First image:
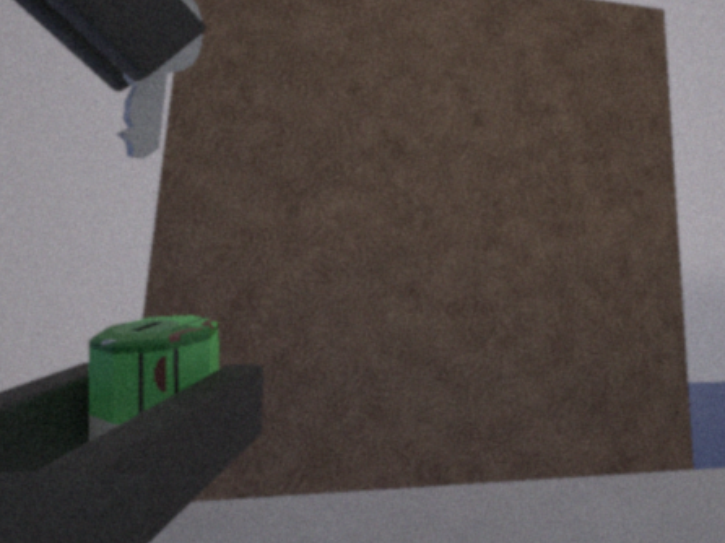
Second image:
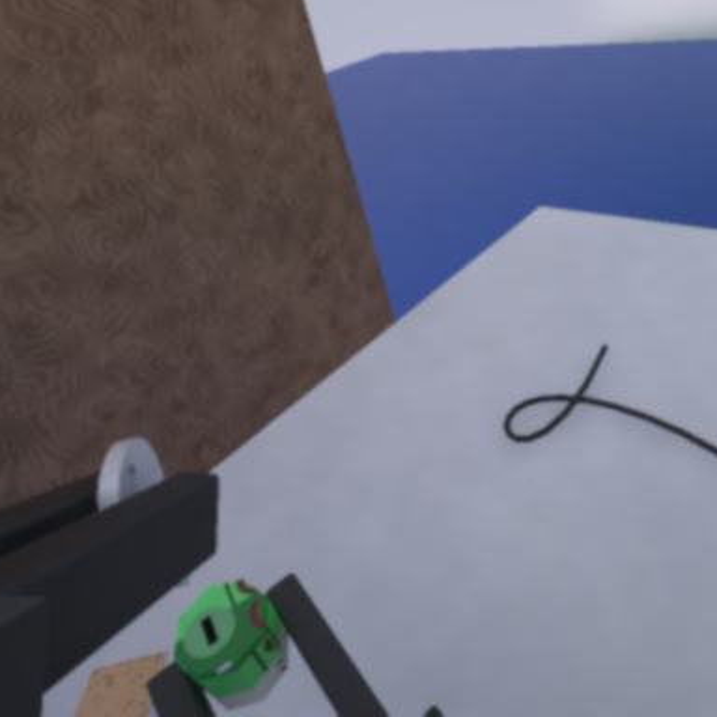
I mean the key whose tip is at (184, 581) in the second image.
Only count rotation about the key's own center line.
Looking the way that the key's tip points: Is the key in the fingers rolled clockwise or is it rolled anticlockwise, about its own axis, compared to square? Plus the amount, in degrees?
16.7° anticlockwise
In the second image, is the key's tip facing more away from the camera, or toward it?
away
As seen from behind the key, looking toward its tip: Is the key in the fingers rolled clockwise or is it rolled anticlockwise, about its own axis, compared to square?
anticlockwise
